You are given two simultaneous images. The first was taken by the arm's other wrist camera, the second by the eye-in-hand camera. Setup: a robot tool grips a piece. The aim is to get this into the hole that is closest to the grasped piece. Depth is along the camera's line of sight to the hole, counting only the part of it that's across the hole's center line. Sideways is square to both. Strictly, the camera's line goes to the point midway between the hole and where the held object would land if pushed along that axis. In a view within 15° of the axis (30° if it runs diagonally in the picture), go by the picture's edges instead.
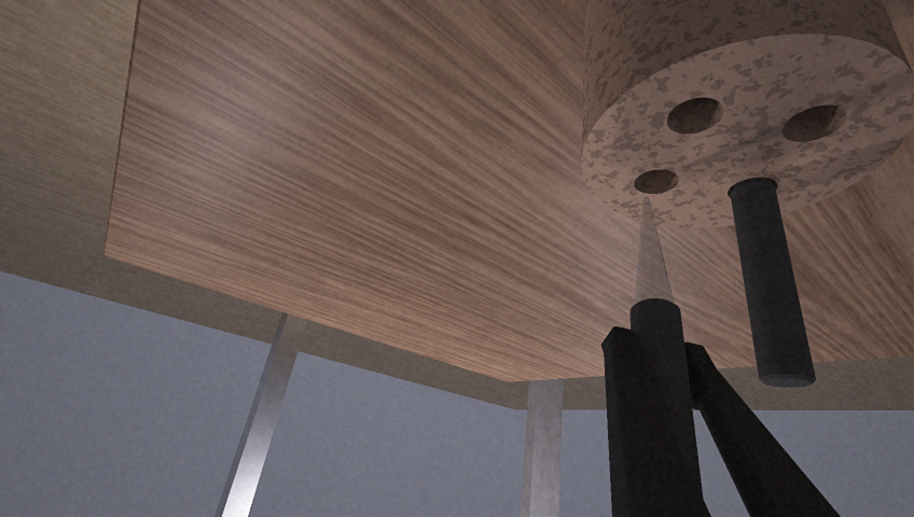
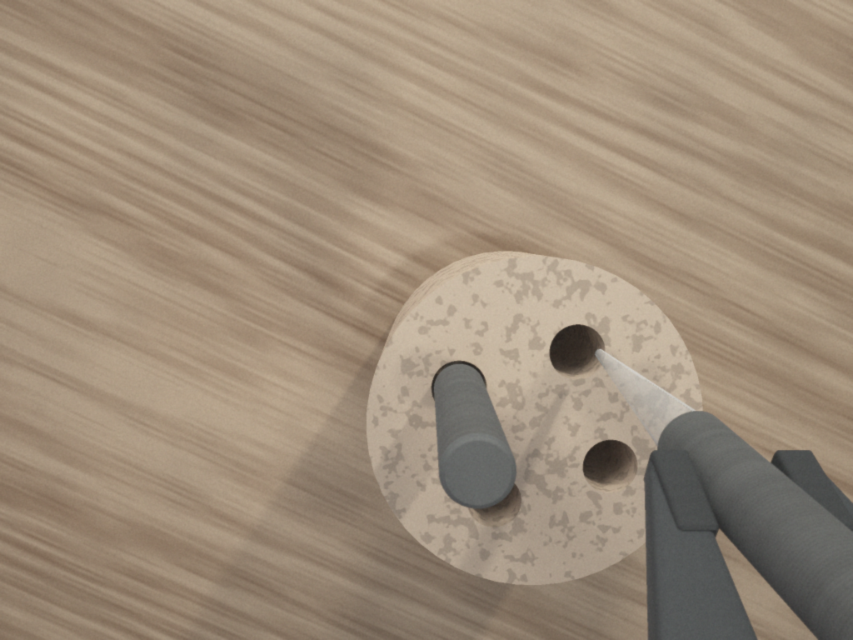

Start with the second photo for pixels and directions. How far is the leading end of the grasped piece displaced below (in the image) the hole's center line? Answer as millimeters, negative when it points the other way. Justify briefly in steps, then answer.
Tip at (599, 353), hole at (577, 352)
Gap along the axis ≈ 7.8 mm
Pushed straight in, it lands at (591, 348)
Its miss has a component of 3.7 px up in the image
Scale that way ≈ 3.75 px/mm
Offset = 3.7 / 3.75 = 1.0 mm
=> -1.0
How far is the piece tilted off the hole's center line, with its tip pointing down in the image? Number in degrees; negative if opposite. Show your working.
Tip at (599, 353)
50 mm back along its center line: (697, 449)
If it were straight, that would be at (668, 399)
The difference has a component of 52.1 px down in the image
At about 5.36 px/mm, that's 52.1 / 5.36 = 9.7 mm
Its tail end leans asin(9.7 / 50) = 11° that way, so its tip points up in the image
=> -11
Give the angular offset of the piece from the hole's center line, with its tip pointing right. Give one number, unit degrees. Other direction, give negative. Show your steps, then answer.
Tip at (599, 353)
50 mm back along its center line: (697, 449)
If it were straight, that would be at (668, 399)
The difference has a component of 34.3 px right
At about 5.49 px/mm, that's 34.3 / 5.49 = 6.2 mm
Its tail end leans asin(6.2 / 50) = 7° that way, so its tip points left
=> -7
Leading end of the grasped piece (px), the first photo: (646, 198)
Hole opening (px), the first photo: (656, 182)
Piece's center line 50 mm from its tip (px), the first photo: (655, 319)
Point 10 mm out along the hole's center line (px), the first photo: (657, 205)
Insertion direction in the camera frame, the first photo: [0.14, -0.89, 0.44]
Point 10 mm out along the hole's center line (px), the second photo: (586, 358)
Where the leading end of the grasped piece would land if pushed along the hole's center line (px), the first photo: (645, 181)
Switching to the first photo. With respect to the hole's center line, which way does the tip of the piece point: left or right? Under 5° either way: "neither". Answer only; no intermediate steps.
neither
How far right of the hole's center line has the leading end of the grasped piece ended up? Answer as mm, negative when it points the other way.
-3.7
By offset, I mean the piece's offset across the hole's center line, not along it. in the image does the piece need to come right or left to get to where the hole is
right
